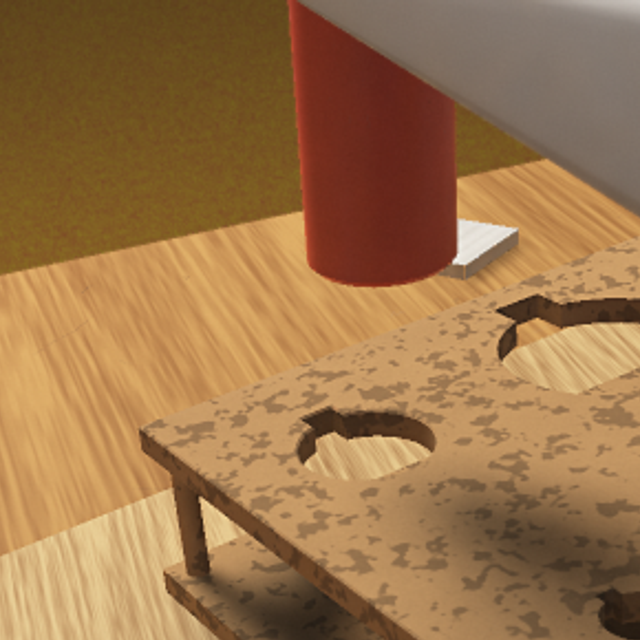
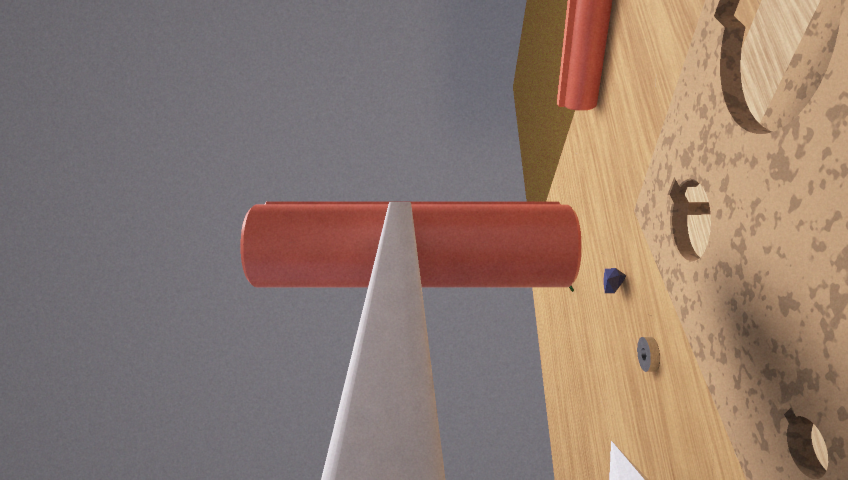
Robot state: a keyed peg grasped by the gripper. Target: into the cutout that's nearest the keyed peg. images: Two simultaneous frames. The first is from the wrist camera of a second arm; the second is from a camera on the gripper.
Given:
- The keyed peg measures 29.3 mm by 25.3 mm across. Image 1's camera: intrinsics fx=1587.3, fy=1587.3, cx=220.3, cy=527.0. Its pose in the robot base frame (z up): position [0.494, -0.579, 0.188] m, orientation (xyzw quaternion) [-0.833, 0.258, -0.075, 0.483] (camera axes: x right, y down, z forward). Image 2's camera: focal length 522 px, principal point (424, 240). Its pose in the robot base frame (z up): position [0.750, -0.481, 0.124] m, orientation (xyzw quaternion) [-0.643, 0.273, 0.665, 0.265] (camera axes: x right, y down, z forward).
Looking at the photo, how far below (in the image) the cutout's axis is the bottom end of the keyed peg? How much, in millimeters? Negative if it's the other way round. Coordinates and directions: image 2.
7.0
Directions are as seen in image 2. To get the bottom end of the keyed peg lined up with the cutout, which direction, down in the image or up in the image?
Up
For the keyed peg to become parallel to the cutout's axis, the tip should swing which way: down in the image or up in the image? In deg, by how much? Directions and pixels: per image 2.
Up, 1°
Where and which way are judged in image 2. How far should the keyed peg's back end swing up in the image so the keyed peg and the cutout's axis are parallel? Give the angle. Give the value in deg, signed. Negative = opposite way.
-1
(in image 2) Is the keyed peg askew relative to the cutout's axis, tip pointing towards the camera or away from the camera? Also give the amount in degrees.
Away, 1°
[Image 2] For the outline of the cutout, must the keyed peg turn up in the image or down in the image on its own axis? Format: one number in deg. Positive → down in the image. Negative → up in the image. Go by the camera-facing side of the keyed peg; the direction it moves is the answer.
-1
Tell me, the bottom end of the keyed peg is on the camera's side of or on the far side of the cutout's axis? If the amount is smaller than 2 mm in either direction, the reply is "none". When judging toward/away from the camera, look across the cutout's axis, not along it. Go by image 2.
Camera's side
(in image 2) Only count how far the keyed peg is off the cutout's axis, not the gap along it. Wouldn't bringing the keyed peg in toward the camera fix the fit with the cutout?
No
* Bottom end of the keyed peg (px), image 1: (382, 260)
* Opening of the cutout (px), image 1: (366, 443)
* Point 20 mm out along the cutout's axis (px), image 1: (357, 346)
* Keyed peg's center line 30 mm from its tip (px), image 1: (374, 82)
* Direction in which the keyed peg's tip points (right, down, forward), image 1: [0.10, 0.85, 0.51]
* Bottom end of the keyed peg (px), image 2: (570, 245)
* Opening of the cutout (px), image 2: (688, 220)
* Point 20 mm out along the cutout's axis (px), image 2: (625, 222)
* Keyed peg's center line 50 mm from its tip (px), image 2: (406, 245)
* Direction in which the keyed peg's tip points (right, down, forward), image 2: [1.00, 0.00, 0.00]
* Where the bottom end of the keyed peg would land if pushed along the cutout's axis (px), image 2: (700, 243)
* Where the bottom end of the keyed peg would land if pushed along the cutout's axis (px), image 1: (397, 463)
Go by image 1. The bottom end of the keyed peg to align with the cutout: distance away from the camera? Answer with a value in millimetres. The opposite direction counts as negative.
8.3
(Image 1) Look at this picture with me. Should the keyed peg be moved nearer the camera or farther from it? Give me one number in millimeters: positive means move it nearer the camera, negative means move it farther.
-8.3 mm
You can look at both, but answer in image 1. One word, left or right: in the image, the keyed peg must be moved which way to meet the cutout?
left
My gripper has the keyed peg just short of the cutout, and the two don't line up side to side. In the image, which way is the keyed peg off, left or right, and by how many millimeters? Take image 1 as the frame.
Right, 5.4 mm
